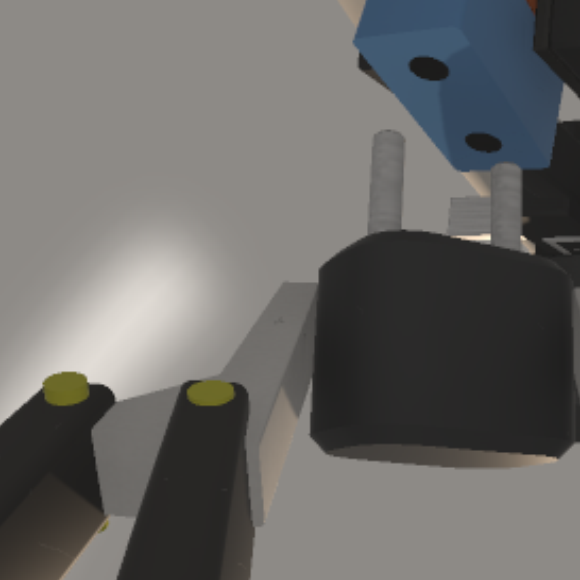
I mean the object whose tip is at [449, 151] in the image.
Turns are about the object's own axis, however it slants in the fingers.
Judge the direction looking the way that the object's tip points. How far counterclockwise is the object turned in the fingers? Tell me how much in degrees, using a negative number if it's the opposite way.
-31.2
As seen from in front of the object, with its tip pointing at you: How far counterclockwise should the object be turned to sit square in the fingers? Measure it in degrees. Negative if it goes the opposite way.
-31.2
